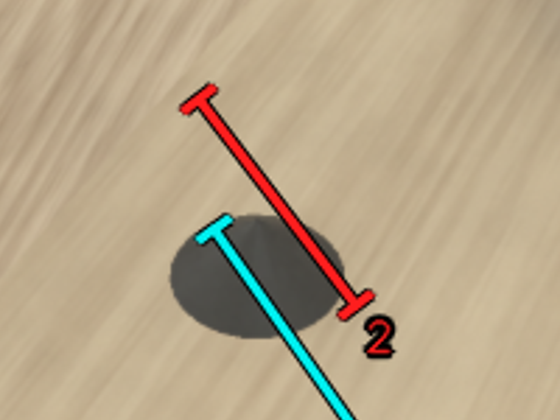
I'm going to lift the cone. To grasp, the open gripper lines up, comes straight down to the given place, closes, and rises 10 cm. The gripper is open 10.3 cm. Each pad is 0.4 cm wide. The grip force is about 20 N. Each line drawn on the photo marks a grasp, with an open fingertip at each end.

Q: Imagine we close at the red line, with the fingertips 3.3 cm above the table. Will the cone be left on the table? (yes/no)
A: yes
